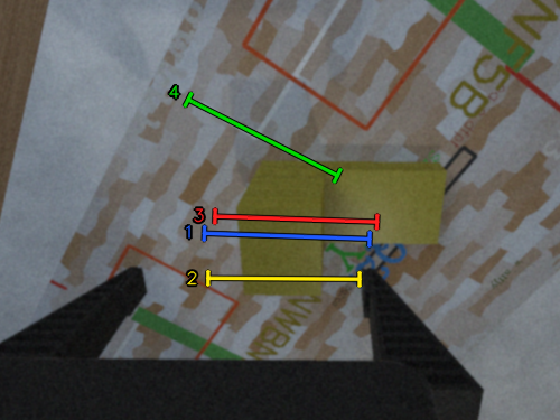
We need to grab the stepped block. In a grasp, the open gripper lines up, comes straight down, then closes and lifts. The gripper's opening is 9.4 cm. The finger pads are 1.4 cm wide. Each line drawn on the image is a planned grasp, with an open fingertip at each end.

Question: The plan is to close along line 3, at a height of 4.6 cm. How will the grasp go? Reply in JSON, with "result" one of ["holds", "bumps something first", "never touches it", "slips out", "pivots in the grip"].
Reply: {"result": "holds"}
